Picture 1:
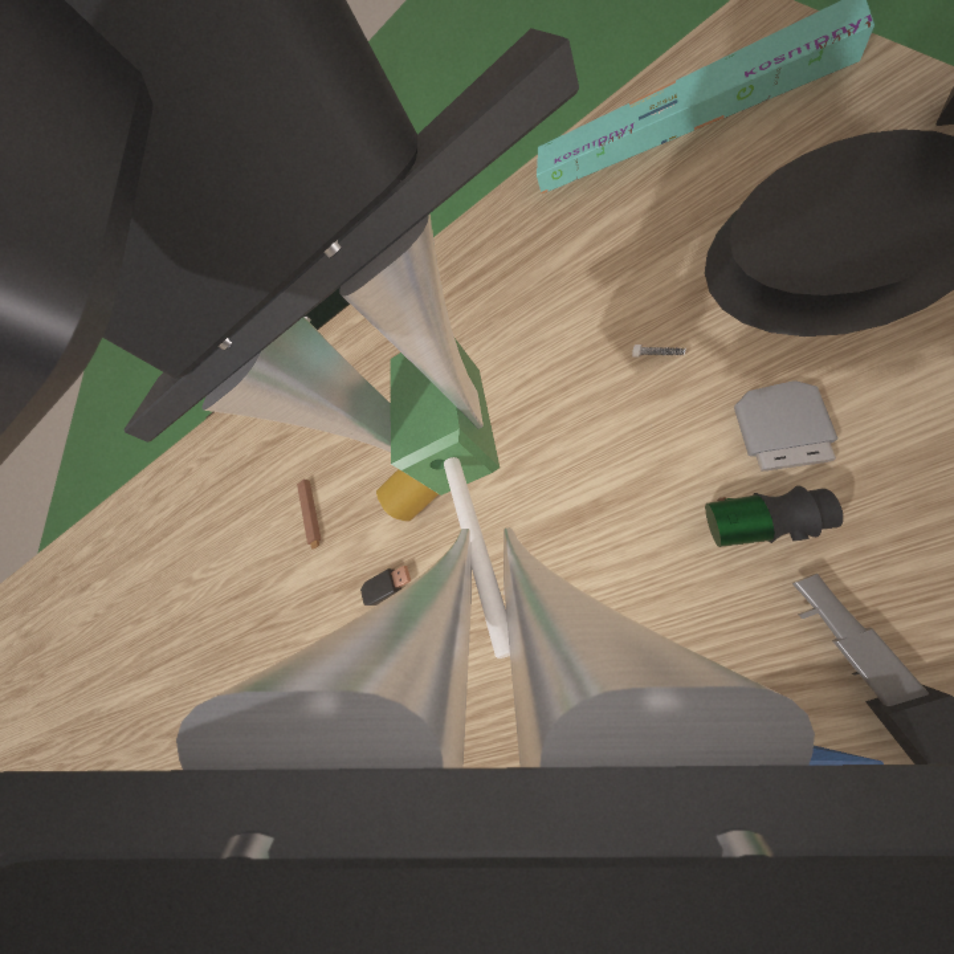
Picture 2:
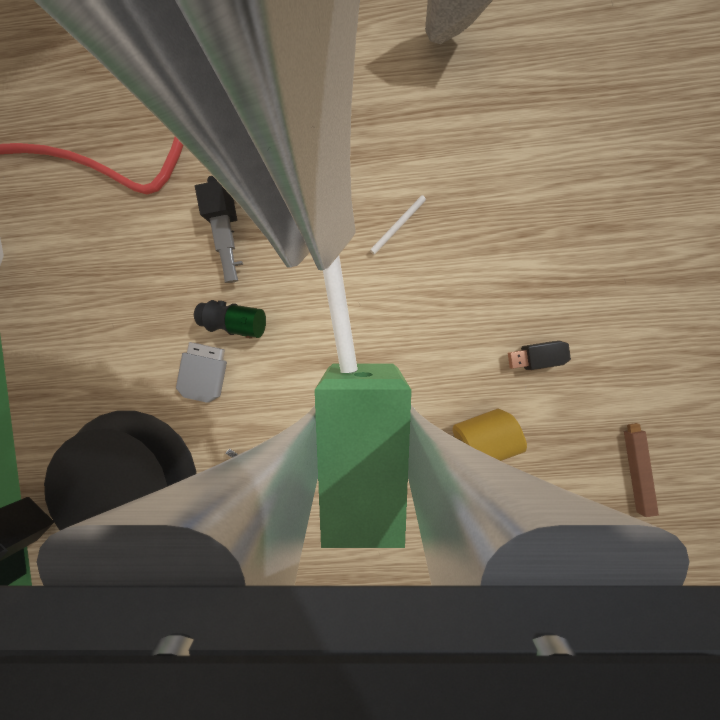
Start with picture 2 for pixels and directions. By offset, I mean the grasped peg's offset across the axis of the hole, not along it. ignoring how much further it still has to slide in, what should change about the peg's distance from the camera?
make it closer
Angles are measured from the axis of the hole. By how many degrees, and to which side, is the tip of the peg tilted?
8.7° to the right
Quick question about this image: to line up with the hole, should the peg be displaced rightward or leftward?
It should be displaced rightward.
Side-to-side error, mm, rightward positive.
-4.1 mm
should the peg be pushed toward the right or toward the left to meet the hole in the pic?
toward the right
